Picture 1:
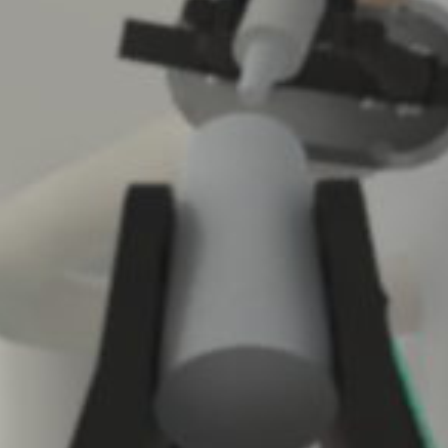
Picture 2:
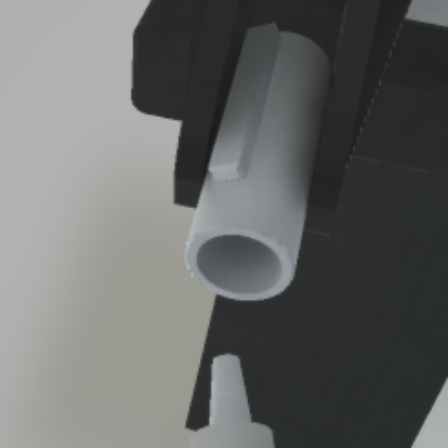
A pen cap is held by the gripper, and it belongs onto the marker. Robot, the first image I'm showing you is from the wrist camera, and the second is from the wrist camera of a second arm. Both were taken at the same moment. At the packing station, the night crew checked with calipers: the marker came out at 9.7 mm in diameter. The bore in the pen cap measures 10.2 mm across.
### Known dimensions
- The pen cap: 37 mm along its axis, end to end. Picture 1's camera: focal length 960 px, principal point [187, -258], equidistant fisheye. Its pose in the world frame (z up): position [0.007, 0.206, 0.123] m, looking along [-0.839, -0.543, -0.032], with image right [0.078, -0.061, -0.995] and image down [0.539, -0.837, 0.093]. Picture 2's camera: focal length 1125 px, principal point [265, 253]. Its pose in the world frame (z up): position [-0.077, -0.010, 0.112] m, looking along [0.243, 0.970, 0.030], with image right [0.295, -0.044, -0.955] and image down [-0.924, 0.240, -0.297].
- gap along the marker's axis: 12 mm

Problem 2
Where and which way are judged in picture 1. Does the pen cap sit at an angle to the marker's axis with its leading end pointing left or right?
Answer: left
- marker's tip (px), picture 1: [249, 97]

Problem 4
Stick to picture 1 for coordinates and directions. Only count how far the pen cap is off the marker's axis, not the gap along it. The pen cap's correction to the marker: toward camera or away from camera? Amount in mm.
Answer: Away from camera, 1 mm.

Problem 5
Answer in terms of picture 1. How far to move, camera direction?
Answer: 1 mm away from the camera.
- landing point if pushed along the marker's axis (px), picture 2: [246, 360]
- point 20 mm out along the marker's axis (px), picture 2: [214, 206]
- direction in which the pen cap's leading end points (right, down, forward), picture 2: [-0.16, 0.72, -0.67]
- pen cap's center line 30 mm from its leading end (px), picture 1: [245, 348]
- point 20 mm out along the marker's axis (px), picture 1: [200, 214]
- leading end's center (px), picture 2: [239, 265]
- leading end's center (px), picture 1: [243, 165]
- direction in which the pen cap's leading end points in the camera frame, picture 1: [0.05, -0.08, 1.00]

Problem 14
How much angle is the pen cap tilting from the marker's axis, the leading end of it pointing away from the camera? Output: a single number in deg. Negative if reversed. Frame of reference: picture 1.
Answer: 17

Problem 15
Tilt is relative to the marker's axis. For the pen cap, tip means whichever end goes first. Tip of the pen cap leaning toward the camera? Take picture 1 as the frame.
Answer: No

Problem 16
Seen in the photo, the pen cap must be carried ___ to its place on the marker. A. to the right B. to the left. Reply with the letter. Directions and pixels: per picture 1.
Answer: B

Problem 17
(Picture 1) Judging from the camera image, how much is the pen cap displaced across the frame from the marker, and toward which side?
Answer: 2 mm toward the right
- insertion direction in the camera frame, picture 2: [0.08, 0.87, -0.48]
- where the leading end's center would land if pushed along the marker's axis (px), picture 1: [269, 97]
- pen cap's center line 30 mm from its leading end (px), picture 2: [277, 102]
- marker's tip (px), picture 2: [225, 359]
